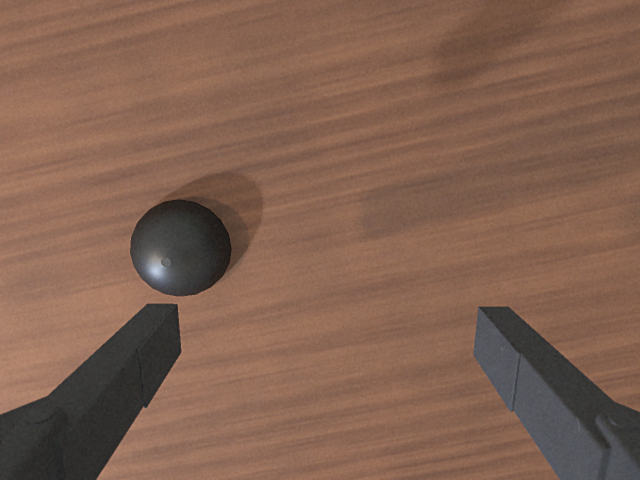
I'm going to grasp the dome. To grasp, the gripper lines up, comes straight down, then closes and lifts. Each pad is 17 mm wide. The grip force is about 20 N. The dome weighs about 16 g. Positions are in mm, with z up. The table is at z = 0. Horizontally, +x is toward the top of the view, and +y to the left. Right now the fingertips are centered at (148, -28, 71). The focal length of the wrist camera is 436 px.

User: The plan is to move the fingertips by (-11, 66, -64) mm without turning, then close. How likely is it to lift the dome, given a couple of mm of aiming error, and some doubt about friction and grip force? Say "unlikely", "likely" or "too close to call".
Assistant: too close to call
